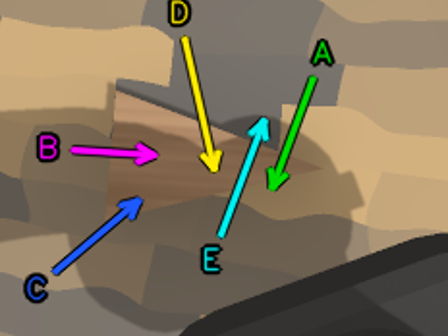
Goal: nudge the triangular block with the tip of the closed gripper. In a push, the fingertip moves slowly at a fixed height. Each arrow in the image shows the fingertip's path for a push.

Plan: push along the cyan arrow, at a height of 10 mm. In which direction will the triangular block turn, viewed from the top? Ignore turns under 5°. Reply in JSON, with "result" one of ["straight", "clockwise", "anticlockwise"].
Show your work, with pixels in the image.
The push goes from [221, 235] to [263, 121].
In the image, it goes mostly up.
The center of mass is at [185, 159].
The push's line passes right of the center of mass.
Pushing up, right of the center of mass, turns it counterclockwise.
Answer: {"result": "anticlockwise"}
